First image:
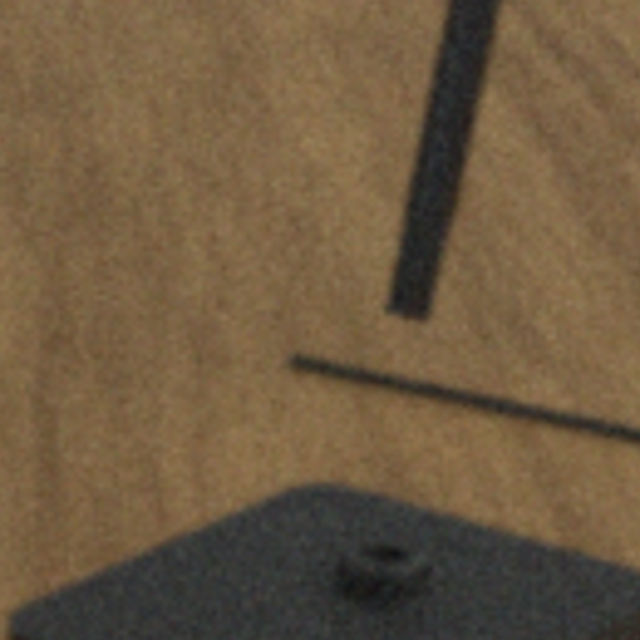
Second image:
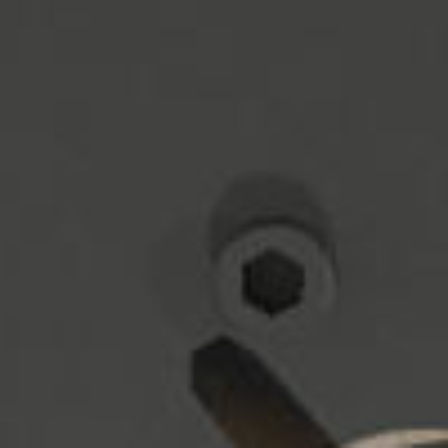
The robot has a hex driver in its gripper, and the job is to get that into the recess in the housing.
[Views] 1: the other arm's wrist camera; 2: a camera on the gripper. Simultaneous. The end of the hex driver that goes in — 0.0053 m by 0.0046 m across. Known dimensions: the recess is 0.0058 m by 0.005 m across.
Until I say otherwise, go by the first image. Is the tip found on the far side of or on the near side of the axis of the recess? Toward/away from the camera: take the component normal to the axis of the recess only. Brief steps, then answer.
Tip at (407, 317), recess at (384, 552)
Gap along the axis ≈ 26.7 mm
Pushed straight in, it lands at (398, 562)
Its miss has a component of 9.1 px to the near side
Scale that way ≈ 3.62 px/mm
Offset = 9.1 / 3.62 = 2.5 mm
Final answer: Near side
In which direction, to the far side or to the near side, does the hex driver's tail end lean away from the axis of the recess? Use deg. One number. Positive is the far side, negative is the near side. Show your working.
If it were straight, the hex driver would be seen about 72° from end-on
It's seen about 84° from end-on
Its tail end leans 84 - 72 = 12° to the far side, so its tip points to the near side
Final answer: 12
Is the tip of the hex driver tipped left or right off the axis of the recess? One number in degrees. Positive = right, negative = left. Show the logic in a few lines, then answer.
Tip at (407, 317)
30 mm back along its center line: (470, 25)
If it were straight, that would be at (417, 25)
The difference has a component of 53.6 px right
At about 10.1 px/mm, that's 53.6 / 10.1 = 5.3 mm
Its tail end leans asin(5.3 / 30) = 10° that way, so its tip points left
Final answer: -10
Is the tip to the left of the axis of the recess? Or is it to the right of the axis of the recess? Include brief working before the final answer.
Tip at (407, 317), recess at (384, 552)
Gap along the axis ≈ 26.7 mm
Pushed straight in, it lands at (398, 562)
Its miss has a component of 14.7 px right
Scale that way ≈ 9.62 px/mm
Offset = 14.7 / 9.62 = 1.5 mm
Final answer: Right
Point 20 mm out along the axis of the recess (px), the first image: (390, 371)
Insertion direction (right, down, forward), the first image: [-0.03, 0.95, 0.30]
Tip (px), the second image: (221, 369)
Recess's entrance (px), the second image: (272, 283)
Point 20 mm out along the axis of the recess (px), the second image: (247, 319)
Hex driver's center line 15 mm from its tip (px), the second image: (256, 411)
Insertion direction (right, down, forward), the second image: [-0.08, -0.12, 0.99]
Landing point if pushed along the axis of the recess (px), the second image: (257, 315)
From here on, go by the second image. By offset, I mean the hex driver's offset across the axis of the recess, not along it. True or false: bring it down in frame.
False
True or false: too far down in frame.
True
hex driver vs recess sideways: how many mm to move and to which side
1.3 mm, right
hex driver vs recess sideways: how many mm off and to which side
1.3 mm, left
